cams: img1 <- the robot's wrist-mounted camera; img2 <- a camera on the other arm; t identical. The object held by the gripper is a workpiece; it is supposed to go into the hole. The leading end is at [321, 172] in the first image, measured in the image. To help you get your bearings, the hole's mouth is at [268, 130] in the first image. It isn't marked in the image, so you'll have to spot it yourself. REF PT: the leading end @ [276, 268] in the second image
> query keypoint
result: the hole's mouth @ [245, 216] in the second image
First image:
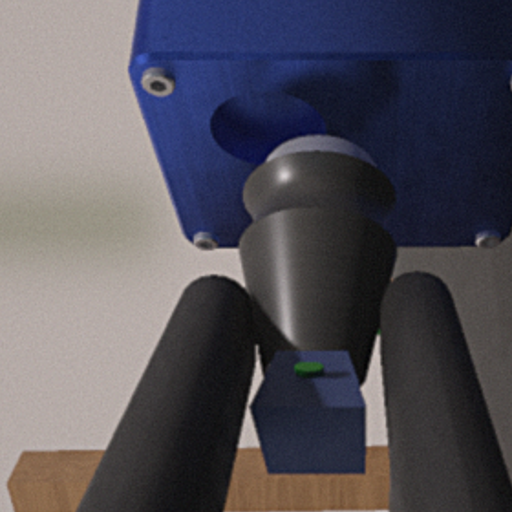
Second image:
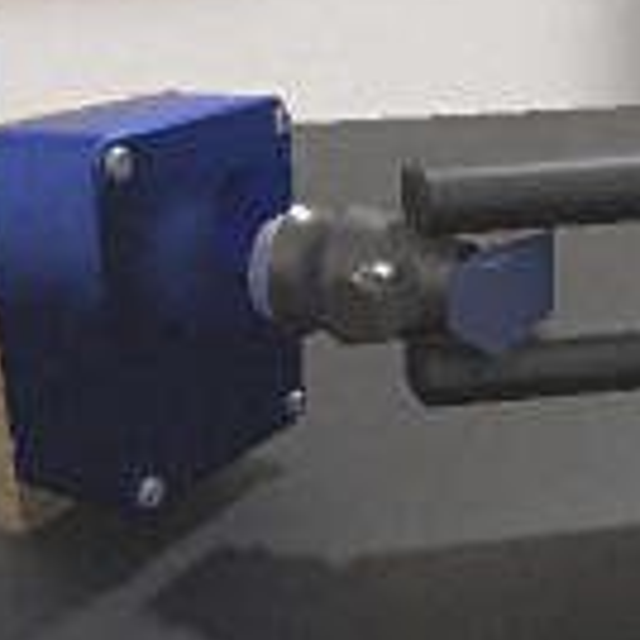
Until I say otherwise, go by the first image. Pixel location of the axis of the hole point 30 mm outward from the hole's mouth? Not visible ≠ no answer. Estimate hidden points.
[261, 267]
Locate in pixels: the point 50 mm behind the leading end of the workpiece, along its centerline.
[313, 420]
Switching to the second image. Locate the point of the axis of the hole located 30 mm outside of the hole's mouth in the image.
[370, 227]
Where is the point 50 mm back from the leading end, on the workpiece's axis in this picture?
[506, 289]
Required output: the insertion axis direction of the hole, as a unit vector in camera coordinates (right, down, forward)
[-0.83, -0.13, 0.54]
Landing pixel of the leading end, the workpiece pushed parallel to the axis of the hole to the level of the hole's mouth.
[243, 265]
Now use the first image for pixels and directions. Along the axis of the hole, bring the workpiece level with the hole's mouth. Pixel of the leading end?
[321, 136]
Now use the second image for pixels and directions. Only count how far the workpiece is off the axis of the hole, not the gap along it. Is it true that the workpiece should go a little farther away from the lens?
No
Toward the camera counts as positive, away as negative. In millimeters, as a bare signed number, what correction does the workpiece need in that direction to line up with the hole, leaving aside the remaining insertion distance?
1.1
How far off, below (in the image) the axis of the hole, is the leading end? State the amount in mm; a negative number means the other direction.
10.1
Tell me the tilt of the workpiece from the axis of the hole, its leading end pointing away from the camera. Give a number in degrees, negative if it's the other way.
-2
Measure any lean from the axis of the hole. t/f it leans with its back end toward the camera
false
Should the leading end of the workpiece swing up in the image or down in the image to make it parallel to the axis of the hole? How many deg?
Up, 1°
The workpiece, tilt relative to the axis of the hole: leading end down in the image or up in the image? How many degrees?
Down, 1°
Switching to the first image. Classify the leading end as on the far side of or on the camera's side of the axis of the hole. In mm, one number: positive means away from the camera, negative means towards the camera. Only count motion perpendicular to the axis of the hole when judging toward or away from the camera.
1.0
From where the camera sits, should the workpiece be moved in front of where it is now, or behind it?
in front
